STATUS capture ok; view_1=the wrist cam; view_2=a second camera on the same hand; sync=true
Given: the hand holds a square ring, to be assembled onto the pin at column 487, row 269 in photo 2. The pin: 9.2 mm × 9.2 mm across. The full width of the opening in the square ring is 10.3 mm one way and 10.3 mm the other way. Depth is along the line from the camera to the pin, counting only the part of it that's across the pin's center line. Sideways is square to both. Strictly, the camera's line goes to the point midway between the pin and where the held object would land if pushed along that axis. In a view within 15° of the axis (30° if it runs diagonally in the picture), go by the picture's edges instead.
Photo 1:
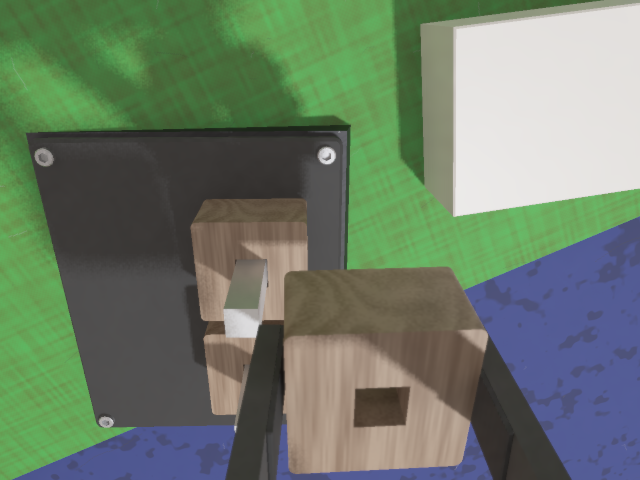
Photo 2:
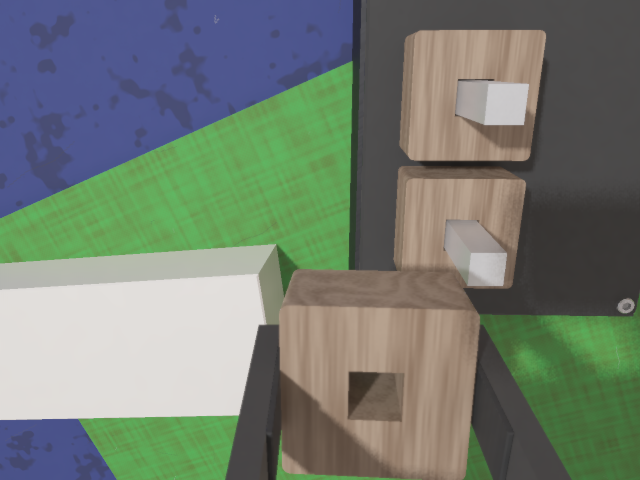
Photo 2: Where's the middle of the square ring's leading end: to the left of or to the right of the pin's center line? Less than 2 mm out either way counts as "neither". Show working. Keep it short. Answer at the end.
Leading end at [371, 344], pin at [487, 269]
Gap along the axis ≈ 20.8 mm
Pushed straight on, it lands at [365, 304]
Its miss has a component of 125.2 px left
Scale that way ≈ 3.85 px/mm
Offset = 125.2 / 3.85 = 32.5 mm
Answer: Left
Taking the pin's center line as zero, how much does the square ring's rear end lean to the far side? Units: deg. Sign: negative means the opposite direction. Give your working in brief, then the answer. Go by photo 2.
Leading end at [371, 344]
20 mm back along its center line: [375, 393]
If it were straight, that would be at [378, 399]
The difference has a component of 6.9 px to the near side
At about 4.55 px/mm, that's 6.9 / 4.55 = 1.5 mm
Its rear end leans asin(1.5 / 20) = 4° that way, so its leading end points to the far side
Answer: -4
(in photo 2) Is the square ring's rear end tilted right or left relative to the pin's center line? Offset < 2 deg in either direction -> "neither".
neither
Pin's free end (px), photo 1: [241, 323]
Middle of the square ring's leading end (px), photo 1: [365, 335]
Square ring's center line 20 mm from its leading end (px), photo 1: [380, 402]
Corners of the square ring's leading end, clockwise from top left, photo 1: [283, 270], [453, 265], [434, 390], [288, 396]
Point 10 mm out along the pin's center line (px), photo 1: [237, 345]
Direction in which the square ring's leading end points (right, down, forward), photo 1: [-0.06, -0.48, 0.88]
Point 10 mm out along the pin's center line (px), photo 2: [499, 285]
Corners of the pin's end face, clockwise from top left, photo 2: [470, 252], [507, 253], [502, 286], [467, 285]
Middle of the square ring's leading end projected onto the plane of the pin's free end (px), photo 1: [357, 288]
